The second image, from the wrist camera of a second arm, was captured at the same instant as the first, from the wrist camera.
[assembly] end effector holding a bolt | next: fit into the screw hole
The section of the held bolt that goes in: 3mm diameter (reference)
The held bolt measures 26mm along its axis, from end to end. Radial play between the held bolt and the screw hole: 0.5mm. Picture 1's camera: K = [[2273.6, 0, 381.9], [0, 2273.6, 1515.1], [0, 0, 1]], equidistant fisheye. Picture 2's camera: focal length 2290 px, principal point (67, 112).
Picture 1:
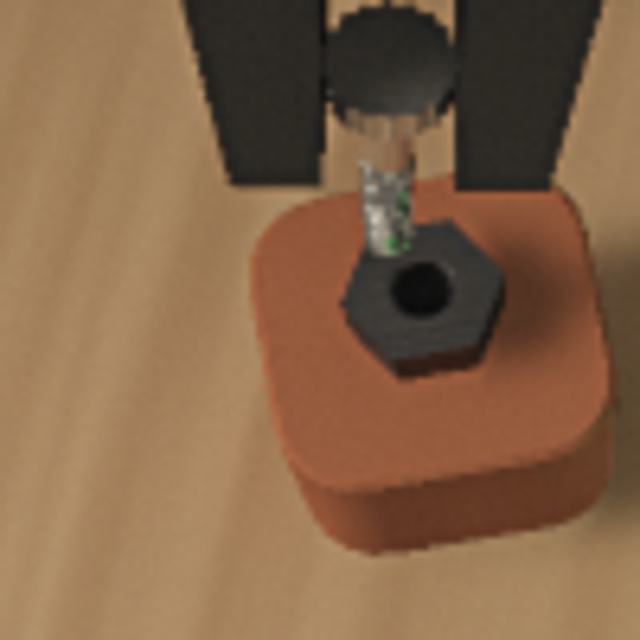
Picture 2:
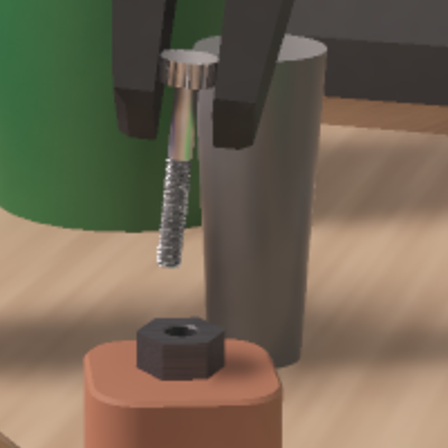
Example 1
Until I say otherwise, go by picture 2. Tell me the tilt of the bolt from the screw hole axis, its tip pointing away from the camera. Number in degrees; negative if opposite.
+1
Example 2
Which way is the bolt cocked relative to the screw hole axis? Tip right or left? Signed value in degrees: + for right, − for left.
-5
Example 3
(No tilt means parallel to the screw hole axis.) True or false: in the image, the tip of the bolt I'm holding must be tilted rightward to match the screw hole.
True
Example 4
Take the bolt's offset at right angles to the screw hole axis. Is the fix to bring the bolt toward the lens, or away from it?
Toward the lens, 0.8 mm.
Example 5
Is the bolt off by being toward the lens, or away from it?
Away from the lens, 0.8 mm.
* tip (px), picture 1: (387, 234)
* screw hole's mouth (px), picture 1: (422, 288)
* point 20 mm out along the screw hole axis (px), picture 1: (398, 169)
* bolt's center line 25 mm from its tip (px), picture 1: (389, 65)
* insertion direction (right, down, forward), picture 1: [0.08, -0.18, 0.98]
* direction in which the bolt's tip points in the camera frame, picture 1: [0.00, -0.18, 0.98]
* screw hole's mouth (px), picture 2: (180, 330)
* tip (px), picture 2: (169, 264)
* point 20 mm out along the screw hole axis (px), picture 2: (182, 170)
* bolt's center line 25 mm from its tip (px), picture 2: (189, 63)
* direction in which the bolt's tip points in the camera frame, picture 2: [-0.08, 0.96, 0.26]
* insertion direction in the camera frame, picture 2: [0.00, 0.97, 0.24]
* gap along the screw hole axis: 0.0080 m
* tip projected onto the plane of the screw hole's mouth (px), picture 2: (168, 328)
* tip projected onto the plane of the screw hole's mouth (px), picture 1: (397, 279)
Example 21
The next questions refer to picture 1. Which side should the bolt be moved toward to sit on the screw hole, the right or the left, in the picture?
right
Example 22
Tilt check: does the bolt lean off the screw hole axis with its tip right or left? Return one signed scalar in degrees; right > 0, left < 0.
-5
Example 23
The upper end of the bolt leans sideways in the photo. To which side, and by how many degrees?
Right, 5°
